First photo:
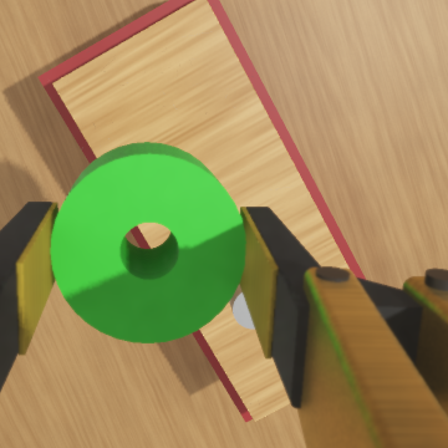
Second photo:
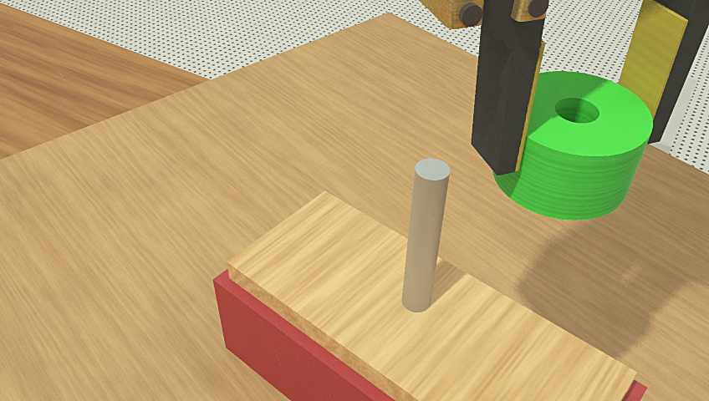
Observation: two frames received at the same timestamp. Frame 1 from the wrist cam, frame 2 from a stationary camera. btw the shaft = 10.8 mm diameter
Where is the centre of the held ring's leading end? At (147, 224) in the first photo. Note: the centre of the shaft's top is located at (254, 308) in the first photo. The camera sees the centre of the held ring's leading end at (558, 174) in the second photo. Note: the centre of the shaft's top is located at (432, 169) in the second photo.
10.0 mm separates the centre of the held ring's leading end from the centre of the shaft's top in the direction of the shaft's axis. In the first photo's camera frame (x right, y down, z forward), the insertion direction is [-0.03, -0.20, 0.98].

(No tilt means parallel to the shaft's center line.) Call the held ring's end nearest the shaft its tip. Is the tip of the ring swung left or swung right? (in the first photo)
It's swung left.

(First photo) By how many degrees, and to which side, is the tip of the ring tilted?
2° to the left

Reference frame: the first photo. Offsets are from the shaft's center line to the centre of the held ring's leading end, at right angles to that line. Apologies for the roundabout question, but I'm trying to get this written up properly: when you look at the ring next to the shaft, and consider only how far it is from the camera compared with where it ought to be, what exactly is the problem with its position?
It's too close to the camera

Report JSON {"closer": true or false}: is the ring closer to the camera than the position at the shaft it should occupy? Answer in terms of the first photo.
{"closer": true}

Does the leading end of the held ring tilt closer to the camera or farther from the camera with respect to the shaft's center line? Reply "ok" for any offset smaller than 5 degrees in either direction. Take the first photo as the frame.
ok
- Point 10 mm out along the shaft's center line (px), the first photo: (261, 325)
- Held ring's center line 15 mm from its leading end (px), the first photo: (148, 241)
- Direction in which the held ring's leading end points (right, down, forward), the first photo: [-0.06, -0.17, 0.98]
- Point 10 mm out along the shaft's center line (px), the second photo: (435, 142)
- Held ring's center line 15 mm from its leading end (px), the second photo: (570, 131)
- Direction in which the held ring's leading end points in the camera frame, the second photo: [0.00, 0.72, 0.69]
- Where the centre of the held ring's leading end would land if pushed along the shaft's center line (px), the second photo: (551, 200)
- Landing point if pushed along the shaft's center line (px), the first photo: (147, 213)

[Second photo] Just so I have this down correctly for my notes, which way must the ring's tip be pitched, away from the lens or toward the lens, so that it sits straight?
Toward

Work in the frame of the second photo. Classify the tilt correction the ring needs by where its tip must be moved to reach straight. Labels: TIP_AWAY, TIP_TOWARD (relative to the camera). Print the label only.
TIP_TOWARD
